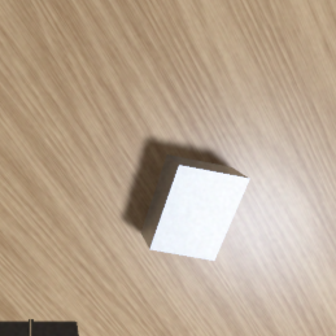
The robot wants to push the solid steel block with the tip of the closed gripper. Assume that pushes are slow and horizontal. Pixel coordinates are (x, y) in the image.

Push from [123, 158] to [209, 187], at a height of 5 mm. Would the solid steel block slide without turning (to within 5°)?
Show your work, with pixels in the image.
In the image, it goes mostly right.
The center of mass is at [190, 208]. Projected to the push's height, it's at [187, 204].
The push's line passes above the center of mass.
Pushing right, above the center of mass, turns it clockwise.
Answer: No.
